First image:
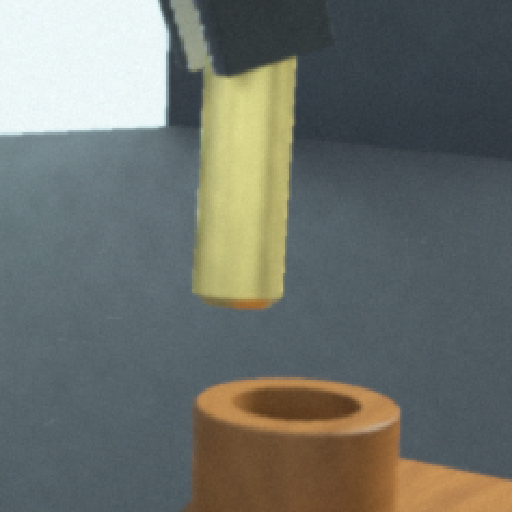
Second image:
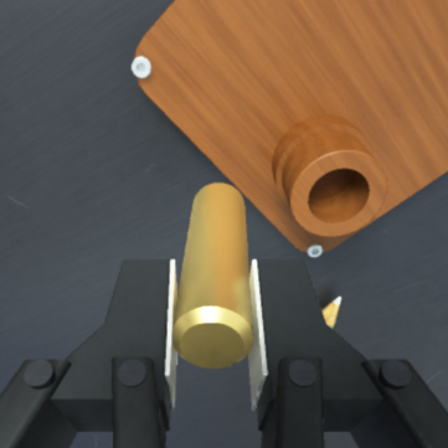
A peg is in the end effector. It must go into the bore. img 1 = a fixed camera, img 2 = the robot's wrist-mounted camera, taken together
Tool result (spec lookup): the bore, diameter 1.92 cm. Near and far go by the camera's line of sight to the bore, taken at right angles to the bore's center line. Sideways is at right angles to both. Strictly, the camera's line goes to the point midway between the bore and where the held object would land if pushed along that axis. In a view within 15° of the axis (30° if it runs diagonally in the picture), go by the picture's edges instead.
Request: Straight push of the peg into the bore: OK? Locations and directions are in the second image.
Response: No. Swing the peg's tail end 2 deg to the right and 4 deg further from the camera, pivoting on its tip. Shift the peg 35.0 mm to the right and 15.3 mm further from the camera. Then slide it straight in.
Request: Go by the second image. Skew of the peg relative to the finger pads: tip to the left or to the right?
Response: right
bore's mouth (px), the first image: (296, 403)
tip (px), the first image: (236, 304)
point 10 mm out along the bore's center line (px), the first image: (298, 336)
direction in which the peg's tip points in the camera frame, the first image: [-0.05, 1.00, 0.06]
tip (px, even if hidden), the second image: (218, 204)
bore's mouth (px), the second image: (338, 196)
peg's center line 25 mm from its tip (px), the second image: (216, 246)
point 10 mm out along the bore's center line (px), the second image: (347, 212)
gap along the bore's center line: 7.1 mm
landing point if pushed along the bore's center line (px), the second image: (218, 194)
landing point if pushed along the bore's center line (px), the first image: (235, 344)
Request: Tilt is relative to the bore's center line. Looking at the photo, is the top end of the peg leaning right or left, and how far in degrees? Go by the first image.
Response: Right, 2°
